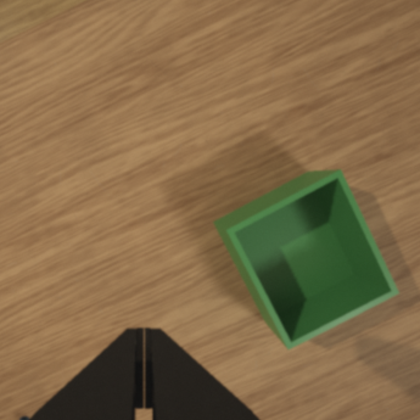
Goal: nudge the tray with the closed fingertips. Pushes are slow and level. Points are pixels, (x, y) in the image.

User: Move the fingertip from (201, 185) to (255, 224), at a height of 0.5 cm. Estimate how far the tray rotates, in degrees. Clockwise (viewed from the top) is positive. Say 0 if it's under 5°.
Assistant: 0
